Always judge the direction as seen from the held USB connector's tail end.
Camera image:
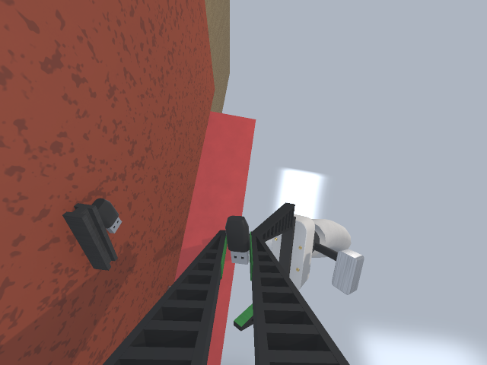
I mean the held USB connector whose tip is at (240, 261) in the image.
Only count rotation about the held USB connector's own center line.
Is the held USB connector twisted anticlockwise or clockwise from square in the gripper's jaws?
Clockwise
